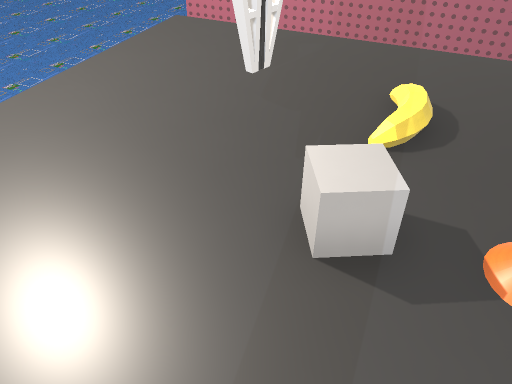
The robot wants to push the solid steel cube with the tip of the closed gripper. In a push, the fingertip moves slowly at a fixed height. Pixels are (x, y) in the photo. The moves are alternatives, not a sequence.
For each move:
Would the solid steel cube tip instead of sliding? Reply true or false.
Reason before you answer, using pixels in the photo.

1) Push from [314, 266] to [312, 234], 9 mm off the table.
Center of mass: [348, 199]
The push is 9 mm up, and the edge of the base is 37 mm past the center of mass.
Tipping takes table friction over about 4.1, and most tables have less.
Answer: false

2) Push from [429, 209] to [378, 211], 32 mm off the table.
Center of mass: [348, 199]
The push is 32 mm up, and the edge of the base is 32 mm past the center of mass.
Tipping takes table friction over about 1.0, and most tables have less.
Answer: false

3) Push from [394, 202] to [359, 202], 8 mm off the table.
Center of mass: [348, 199]
The push is 8 mm up, and the edge of the base is 32 mm past the center of mass.
Tipping takes table friction over about 4.0, and most tables have less.
Answer: false
